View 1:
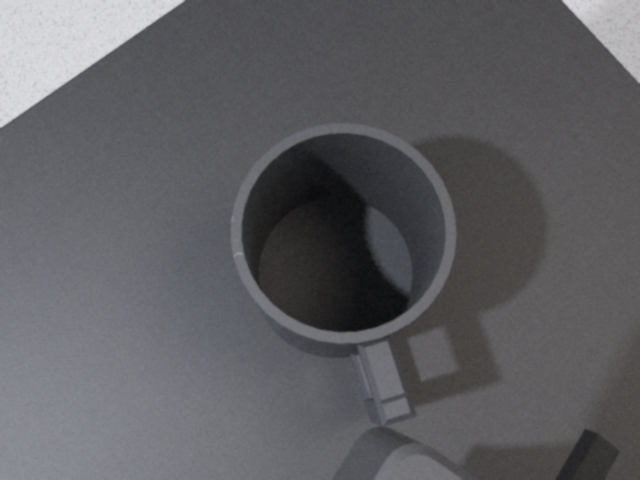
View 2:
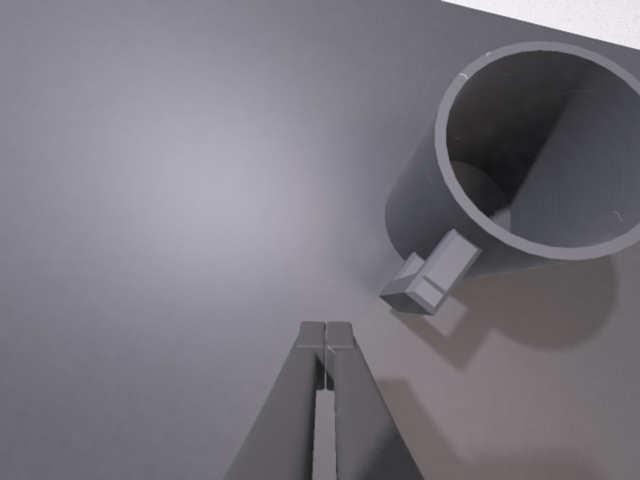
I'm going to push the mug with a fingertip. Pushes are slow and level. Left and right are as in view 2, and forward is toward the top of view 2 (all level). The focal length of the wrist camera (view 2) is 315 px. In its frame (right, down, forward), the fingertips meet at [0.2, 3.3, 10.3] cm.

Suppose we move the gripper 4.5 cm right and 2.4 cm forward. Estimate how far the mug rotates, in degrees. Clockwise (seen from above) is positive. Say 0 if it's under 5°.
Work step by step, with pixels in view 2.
The push goes from [325, 341] to [456, 269].
In view 2, it goes mostly right.
The center of mass is at [471, 205]. Projected to the push's height, it's at [514, 176].
The push's line passes below the center of mass.
Pushing right, below the center of mass, turns it counterclockwise.
Answer: -10

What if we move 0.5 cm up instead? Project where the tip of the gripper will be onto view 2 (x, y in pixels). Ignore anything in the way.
[325, 343]

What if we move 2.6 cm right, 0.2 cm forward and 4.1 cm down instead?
[382, 326]
